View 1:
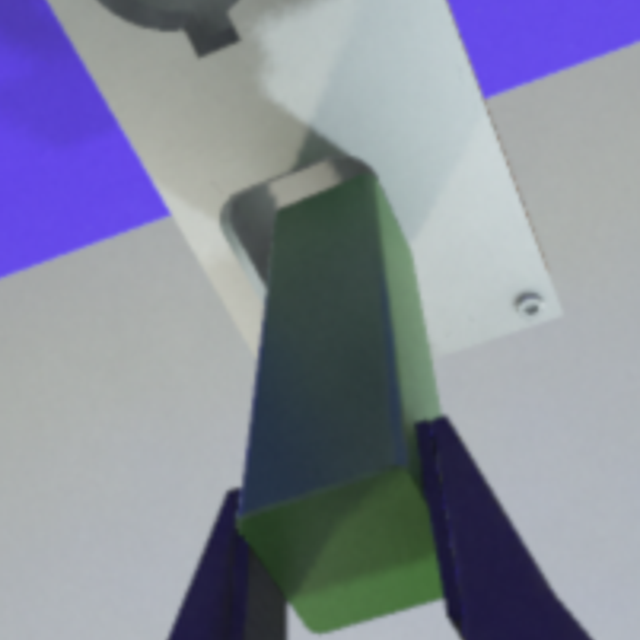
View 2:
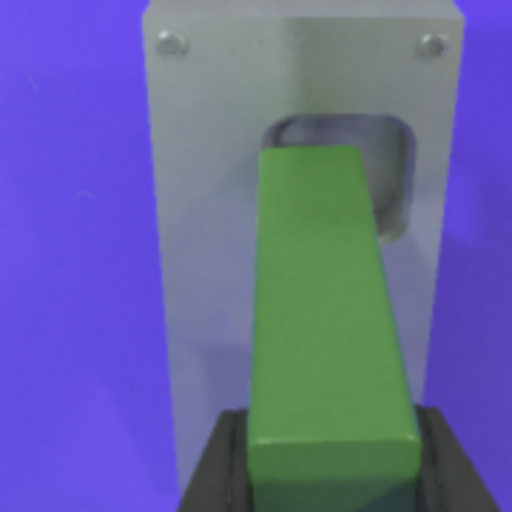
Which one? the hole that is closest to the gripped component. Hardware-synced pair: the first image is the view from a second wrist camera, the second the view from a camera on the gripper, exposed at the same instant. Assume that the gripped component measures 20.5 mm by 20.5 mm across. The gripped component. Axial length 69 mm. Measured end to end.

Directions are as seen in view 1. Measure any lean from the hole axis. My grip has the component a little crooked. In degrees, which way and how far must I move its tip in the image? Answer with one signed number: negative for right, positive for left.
2°

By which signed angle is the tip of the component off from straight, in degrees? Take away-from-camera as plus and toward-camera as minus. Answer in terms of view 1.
+2°

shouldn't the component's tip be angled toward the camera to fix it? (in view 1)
yes

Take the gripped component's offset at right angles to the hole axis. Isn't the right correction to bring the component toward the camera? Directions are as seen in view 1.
No
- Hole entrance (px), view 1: [316, 240]
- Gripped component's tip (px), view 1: [344, 233]
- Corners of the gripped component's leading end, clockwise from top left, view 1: [271, 210], [371, 168], [415, 257], [318, 294]
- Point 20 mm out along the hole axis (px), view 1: [318, 305]
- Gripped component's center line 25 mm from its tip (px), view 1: [347, 313]
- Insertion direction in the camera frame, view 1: [0.01, -0.41, 0.91]
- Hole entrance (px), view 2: [337, 183]
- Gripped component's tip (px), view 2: [310, 188]
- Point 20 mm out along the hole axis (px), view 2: [344, 237]
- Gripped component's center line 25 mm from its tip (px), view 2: [316, 265]
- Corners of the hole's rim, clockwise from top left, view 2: [269, 121], [411, 122], [400, 240], [270, 239]
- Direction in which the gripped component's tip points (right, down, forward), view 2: [-0.01, -0.45, 0.89]
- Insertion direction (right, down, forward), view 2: [0.01, -0.41, 0.91]
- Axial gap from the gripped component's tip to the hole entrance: 2 mm
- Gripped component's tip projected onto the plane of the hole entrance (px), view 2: [310, 184]
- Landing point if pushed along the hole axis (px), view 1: [343, 228]
